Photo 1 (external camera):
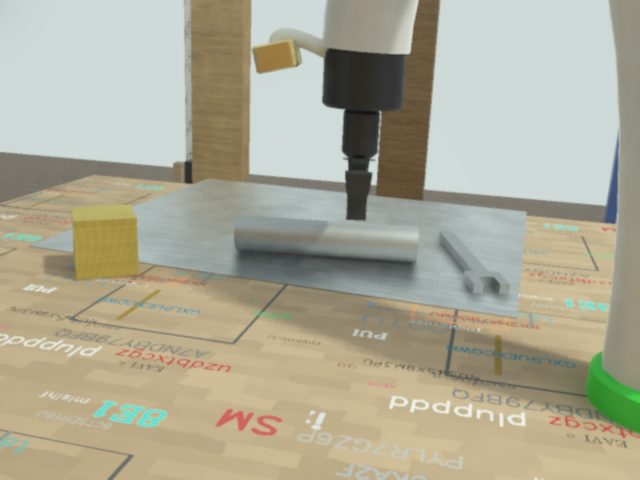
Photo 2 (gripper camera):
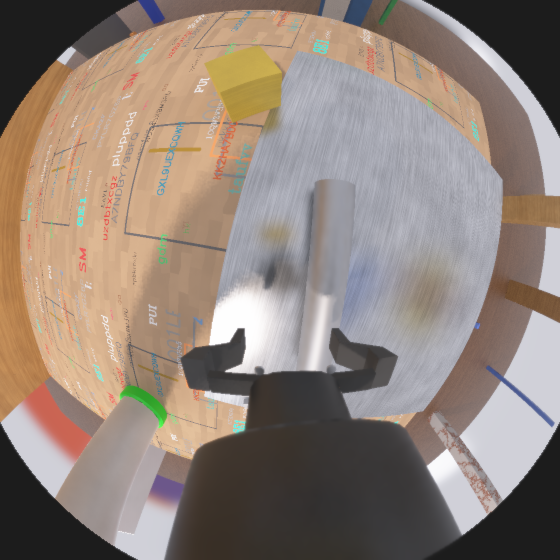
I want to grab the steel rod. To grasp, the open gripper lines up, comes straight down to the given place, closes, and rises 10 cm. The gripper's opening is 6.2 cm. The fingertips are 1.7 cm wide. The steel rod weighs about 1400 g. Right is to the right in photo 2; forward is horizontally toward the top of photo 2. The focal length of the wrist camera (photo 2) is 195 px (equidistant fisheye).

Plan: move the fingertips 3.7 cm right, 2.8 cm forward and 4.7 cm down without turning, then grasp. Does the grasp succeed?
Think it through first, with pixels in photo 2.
Open fingertips: [292, 285] and [356, 285]
Their height above the table: 0.9 cm
Way in: clear.
The fingers overlap it by 2.7 cm from their tips.
Width at the pads: 3.5 cm
Once gripped, the pads press on it head-on.
Weight: about 1400 g
Center of mass: [326, 288], 0.1 cm horizontally from the middle of where it's gripped
The pads can hold that.
Answer: Yes.

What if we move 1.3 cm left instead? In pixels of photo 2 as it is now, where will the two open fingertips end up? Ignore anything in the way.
[227, 337] and [312, 339]
